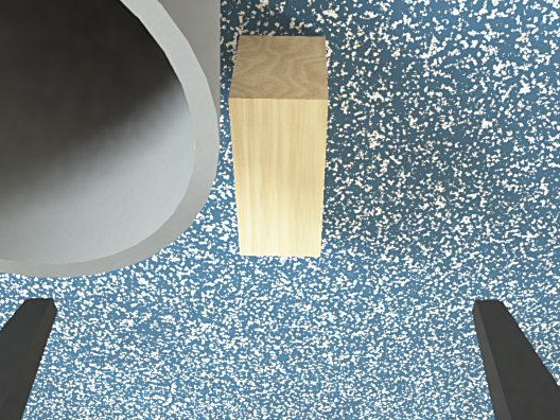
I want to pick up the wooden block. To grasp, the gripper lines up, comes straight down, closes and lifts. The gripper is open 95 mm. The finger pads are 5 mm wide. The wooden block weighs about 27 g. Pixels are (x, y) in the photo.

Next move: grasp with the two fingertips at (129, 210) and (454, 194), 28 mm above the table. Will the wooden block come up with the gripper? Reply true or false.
true
